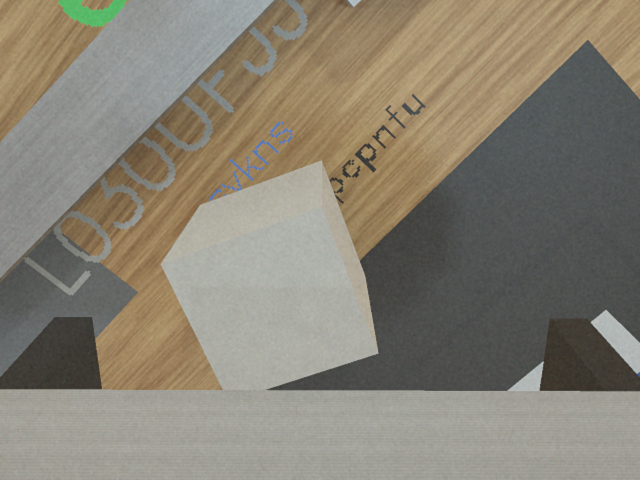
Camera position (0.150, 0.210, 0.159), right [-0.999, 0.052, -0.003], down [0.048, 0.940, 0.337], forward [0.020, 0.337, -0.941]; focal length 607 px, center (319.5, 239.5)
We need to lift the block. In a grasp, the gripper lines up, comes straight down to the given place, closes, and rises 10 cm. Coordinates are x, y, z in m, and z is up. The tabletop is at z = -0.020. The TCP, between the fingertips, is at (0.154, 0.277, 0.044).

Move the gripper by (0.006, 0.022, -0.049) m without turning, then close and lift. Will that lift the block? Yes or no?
No

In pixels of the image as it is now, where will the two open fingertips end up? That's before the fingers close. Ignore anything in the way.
(146, 334) and (462, 335)

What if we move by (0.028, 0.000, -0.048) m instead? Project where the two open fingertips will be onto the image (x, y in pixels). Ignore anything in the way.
(60, 273) and (390, 274)
